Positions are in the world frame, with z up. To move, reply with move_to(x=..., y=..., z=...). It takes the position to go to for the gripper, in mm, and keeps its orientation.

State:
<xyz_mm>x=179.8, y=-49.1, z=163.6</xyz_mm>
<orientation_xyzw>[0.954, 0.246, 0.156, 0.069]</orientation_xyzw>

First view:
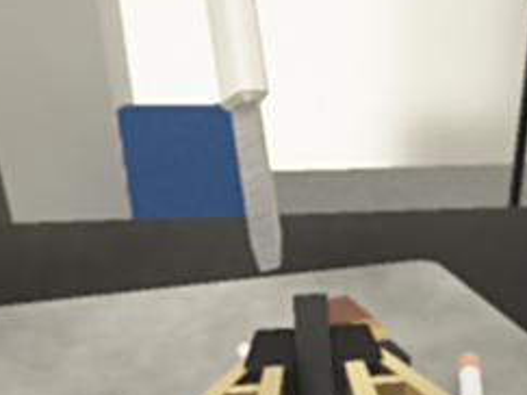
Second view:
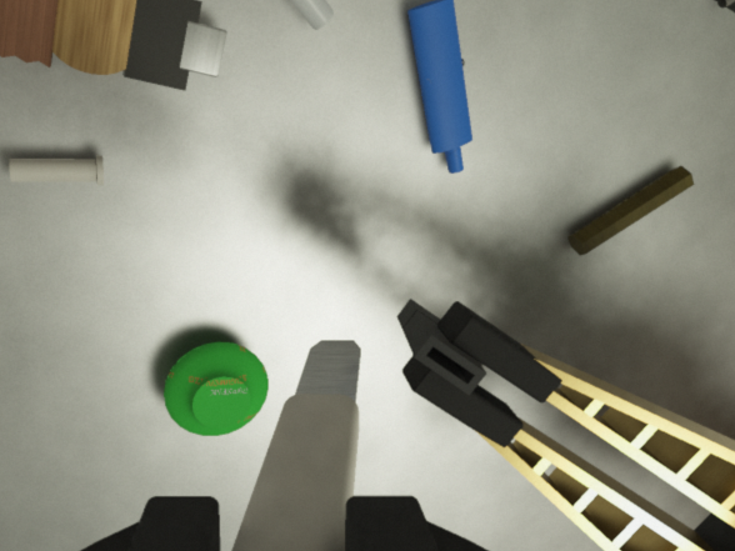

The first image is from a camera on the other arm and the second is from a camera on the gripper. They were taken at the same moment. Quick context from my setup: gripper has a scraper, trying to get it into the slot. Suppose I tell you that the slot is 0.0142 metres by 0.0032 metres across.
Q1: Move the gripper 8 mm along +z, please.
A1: move_to(x=179.8, y=-49.1, z=171.6)
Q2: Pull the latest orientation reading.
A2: [0.954, 0.246, 0.156, 0.069]
